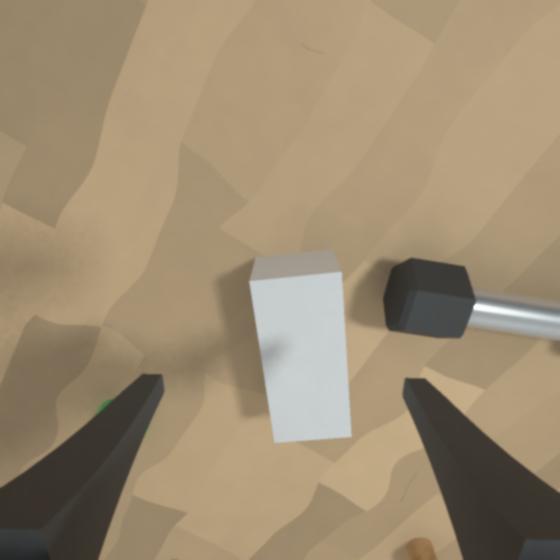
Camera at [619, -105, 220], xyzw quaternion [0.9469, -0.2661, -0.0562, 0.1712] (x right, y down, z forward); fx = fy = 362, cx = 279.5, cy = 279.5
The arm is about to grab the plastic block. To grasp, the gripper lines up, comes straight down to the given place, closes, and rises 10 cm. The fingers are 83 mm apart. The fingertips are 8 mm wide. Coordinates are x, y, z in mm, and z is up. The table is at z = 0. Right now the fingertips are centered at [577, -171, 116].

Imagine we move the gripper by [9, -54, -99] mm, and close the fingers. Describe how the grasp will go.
A finger hits the plastic block on the way in.

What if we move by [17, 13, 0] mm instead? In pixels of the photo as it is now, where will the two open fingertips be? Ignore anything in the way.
[178, 330] and [433, 334]

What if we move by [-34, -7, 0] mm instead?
[104, 434] and [328, 438]
